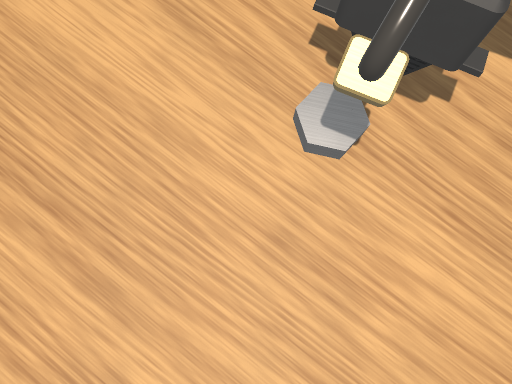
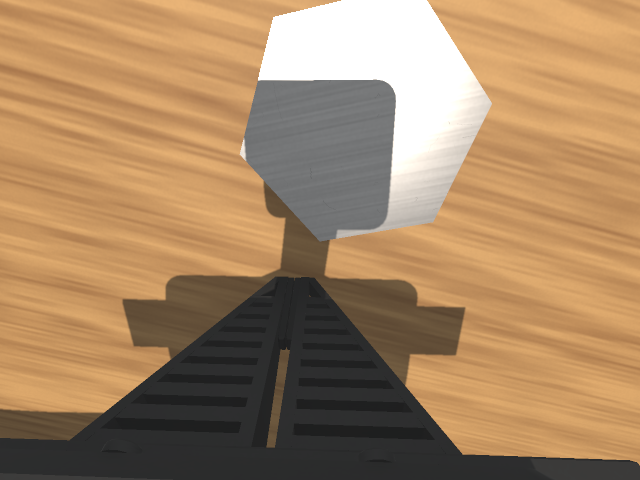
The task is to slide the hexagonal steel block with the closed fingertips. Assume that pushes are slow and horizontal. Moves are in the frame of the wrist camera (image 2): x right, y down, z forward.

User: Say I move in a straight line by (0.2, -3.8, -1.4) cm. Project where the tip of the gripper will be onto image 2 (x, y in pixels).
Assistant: (298, 149)

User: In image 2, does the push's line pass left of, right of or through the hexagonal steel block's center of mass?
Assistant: Left of it

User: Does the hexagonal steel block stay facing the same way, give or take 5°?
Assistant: No
